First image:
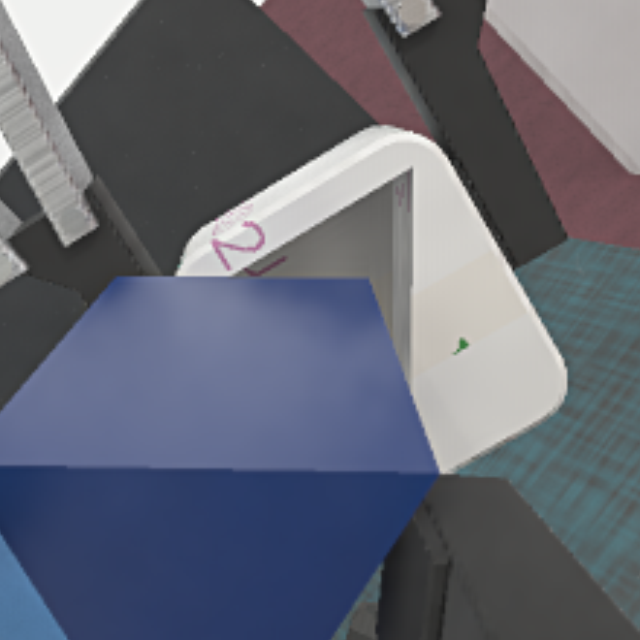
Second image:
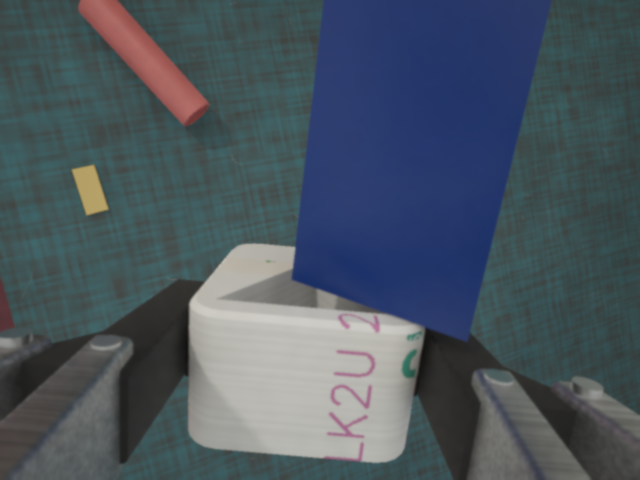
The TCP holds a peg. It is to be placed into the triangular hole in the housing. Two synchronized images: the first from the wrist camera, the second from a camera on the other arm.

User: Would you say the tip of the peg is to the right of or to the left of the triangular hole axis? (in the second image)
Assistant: Right
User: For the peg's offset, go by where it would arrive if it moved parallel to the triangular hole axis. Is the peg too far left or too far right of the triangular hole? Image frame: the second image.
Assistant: right
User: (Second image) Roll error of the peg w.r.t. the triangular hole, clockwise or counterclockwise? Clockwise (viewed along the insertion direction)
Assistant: Clockwise
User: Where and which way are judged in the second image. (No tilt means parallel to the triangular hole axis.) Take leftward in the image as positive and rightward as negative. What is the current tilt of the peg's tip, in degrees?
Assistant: 2.0°
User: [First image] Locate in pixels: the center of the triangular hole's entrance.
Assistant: [338, 295]
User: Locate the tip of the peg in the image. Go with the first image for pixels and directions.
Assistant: [241, 348]
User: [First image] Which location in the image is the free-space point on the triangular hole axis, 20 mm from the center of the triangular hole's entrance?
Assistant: [348, 319]
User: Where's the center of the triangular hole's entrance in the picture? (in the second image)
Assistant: [314, 287]
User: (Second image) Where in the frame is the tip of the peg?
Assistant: [390, 292]
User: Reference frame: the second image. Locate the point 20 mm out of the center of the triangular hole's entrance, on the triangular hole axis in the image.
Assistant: [322, 208]
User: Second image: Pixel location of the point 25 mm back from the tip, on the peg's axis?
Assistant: [409, 192]
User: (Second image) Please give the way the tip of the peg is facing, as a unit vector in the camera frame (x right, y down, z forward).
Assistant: [-0.13, 0.96, 0.26]
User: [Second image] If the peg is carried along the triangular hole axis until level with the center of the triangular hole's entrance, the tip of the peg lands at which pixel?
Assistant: [390, 296]
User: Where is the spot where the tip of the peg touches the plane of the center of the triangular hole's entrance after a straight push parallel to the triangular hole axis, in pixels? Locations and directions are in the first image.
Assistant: [241, 347]
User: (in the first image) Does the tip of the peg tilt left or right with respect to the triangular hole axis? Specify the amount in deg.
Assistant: Right, 2.1 degrees
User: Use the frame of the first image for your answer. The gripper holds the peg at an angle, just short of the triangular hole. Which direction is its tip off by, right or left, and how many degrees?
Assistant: Right, 2.1 degrees
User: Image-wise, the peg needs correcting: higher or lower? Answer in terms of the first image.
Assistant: Higher
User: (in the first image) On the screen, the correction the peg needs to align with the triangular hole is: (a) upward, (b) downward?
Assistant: (a) upward
